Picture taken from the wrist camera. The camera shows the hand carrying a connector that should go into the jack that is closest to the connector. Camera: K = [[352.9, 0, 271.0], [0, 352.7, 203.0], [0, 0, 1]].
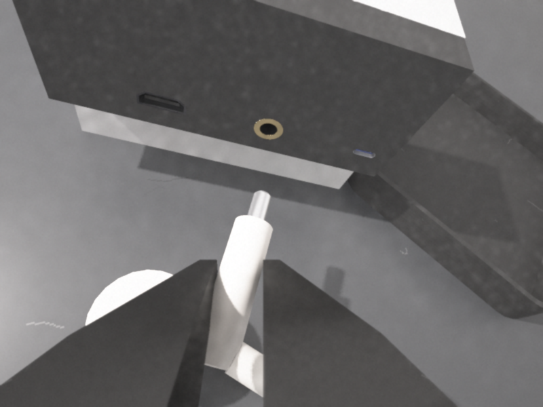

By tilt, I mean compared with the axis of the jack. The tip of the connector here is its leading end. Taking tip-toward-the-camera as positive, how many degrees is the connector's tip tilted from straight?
2 degrees
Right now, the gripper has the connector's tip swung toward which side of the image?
Right
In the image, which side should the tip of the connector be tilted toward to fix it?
Left
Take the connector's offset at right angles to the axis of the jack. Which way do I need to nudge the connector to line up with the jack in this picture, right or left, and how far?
Left, 0.7 mm
